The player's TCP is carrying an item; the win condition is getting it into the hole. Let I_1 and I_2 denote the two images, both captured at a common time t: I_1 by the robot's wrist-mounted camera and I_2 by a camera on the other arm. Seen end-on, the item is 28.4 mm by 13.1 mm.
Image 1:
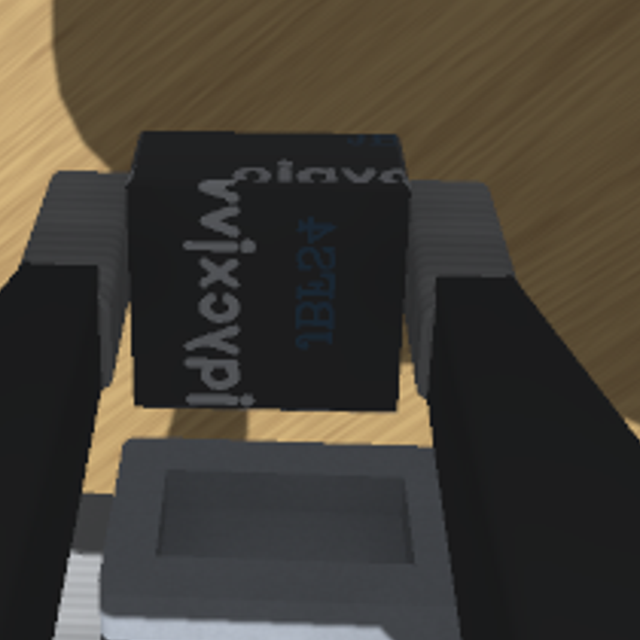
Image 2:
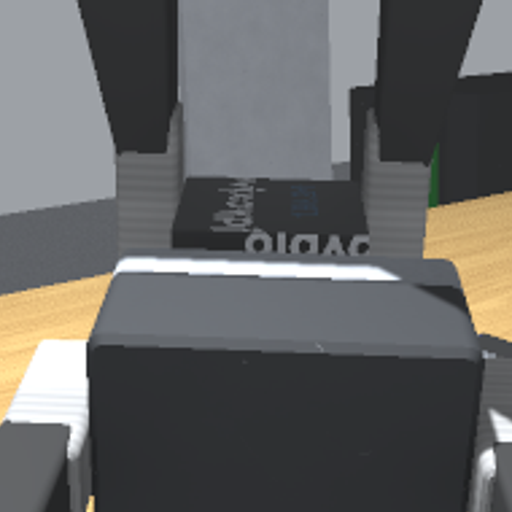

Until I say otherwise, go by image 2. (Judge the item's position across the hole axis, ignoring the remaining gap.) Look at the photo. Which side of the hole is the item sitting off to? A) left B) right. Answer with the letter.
A
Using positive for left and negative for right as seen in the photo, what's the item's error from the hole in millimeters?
+2.7 mm
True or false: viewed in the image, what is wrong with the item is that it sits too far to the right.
False
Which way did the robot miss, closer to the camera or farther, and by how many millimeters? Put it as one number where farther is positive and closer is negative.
-0.6 mm
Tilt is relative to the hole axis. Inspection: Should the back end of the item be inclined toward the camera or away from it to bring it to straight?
The back end should be inclined 2° toward the camera.
